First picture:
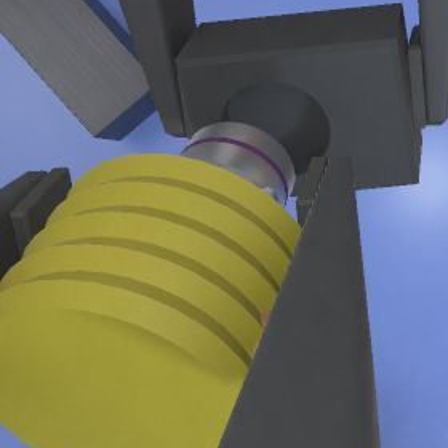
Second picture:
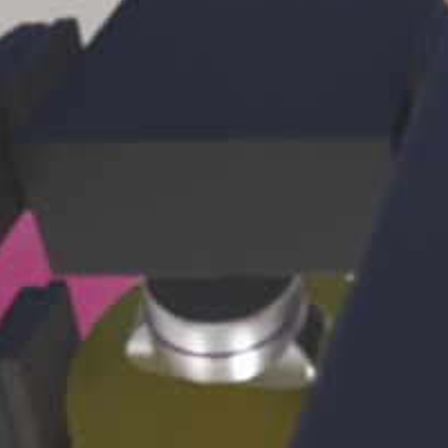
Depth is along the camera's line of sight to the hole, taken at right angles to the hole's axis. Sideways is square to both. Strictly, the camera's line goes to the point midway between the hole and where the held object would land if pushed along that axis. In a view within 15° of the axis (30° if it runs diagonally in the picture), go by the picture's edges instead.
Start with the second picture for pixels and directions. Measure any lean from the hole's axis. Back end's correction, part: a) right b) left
a

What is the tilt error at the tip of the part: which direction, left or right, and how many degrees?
Right, 6°

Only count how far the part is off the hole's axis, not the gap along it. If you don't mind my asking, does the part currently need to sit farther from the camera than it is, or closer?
closer

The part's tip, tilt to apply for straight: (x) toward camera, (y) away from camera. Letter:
y

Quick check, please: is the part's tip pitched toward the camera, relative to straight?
Yes

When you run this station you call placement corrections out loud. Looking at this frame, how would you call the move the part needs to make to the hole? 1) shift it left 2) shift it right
2
